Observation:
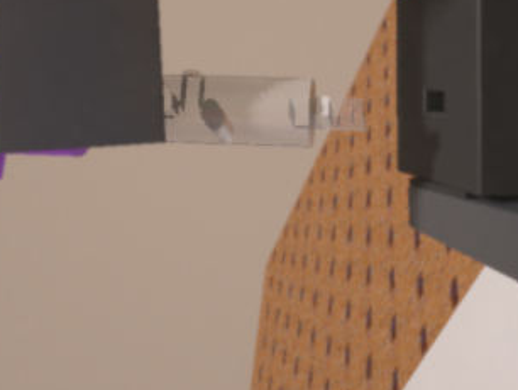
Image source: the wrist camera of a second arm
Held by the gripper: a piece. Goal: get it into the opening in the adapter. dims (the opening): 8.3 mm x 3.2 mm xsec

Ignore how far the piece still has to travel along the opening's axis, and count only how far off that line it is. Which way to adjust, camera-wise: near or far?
Far.
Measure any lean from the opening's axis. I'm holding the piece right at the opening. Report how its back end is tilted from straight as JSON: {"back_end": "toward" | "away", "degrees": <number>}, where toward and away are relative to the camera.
{"back_end": "away", "degrees": 18.6}
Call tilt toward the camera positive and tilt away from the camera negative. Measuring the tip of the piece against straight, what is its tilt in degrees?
+18.6°
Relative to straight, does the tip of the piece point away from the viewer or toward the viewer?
toward
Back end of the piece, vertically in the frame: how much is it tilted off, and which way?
2.0°, up
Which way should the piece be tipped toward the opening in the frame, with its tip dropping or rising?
rising
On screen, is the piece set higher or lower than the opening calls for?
lower
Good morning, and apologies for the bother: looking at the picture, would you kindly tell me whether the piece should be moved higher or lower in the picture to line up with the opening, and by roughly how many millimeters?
Higher, by 1.7 mm
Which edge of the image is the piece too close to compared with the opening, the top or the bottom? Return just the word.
bottom
